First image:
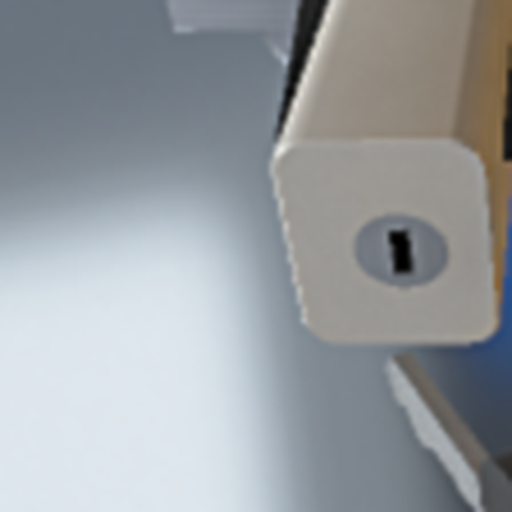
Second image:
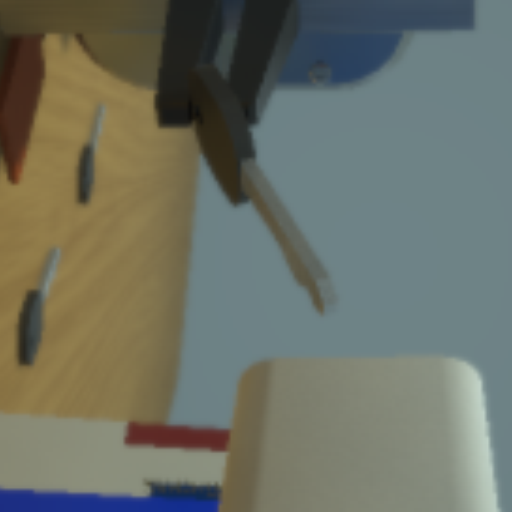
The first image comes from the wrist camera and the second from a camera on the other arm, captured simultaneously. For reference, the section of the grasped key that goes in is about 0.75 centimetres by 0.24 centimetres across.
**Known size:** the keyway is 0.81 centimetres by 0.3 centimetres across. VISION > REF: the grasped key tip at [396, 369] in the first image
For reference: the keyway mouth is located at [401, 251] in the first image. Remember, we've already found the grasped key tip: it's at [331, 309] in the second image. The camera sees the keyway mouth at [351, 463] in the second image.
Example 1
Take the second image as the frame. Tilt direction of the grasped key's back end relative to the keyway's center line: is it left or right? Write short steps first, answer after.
Leading end at [331, 309]
50 mm back along its center line: [205, 108]
If it were straight, that would be at [339, 139]
The difference has a component of 130.7 px left
At about 5.48 px/mm, that's 130.7 / 5.48 = 23.9 mm
Its back end leans asin(23.9 / 50) = 29° that way, so its leading end points right
Final answer: Left
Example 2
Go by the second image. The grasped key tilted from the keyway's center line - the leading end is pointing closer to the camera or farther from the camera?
Farther
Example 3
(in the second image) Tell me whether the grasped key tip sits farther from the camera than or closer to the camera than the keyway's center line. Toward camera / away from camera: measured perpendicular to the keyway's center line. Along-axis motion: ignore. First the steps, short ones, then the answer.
The second image: leading end at [331, 309], keyway at [351, 463]
The first image: leading end at [396, 369], keyway at [401, 251]
Let g be the gap along the axis, d the offset away from the second image's camera, and s the offset to the right in the second image
s ≈ -3.4 mm
In the second image it looks 22.4 mm out along the axis: 0.75 g - 0.66 d - 0.01 s = 22.4
In the first image it looks 14.1 mm out along the axis: 0.66 g + 0.72 d + 0.23 s = 14.1
Solving: g = 26.6 mm, d = -3.7 mm
Final answer: Closer
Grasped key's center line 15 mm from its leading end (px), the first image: [440, 431]
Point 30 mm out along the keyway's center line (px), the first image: [370, 411]
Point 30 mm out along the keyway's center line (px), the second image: [354, 313]
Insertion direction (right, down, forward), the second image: [0.01, 0.60, -0.80]
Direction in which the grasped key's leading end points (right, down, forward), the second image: [0.48, 0.68, -0.56]
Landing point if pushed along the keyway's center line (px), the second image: [325, 444]
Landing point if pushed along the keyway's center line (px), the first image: [421, 230]
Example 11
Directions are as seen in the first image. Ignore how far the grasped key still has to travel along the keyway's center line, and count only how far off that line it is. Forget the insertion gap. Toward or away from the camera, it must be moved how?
Away from the camera
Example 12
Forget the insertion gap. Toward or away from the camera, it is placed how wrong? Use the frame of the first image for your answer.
Too much toward the camera
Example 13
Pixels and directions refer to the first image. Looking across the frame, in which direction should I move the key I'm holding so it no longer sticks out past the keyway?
To the left.
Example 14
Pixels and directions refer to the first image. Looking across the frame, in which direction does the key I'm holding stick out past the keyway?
To the right.
